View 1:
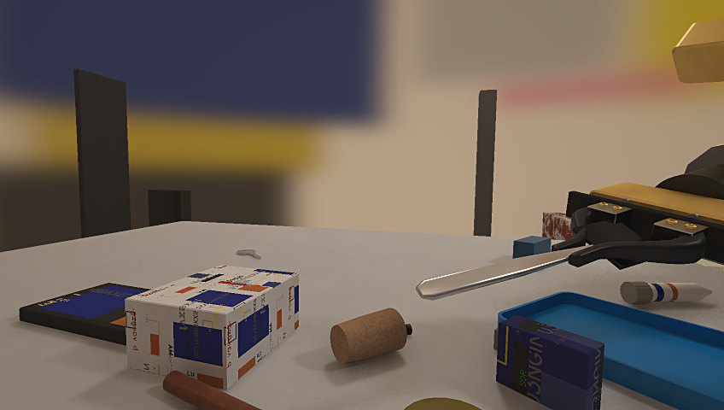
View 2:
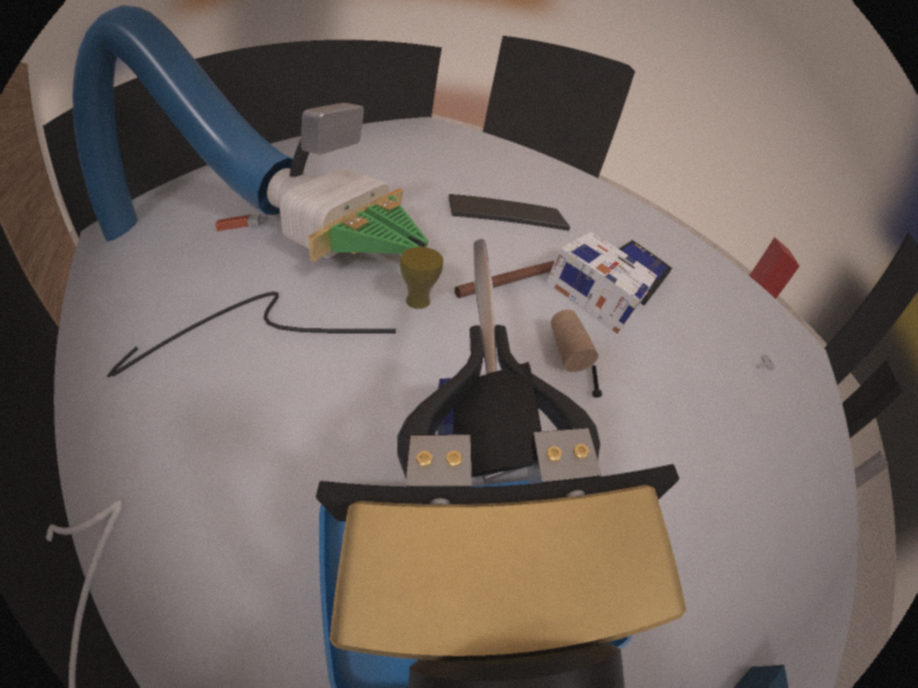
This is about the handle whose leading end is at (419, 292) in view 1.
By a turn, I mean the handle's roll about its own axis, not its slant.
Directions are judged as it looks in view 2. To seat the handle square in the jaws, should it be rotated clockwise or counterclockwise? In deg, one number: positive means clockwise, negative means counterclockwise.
+23

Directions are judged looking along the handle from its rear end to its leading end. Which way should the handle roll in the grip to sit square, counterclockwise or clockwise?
clockwise

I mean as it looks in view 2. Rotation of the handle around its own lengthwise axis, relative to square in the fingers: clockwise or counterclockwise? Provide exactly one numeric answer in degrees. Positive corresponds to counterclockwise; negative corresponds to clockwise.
+23

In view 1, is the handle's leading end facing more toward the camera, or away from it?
toward
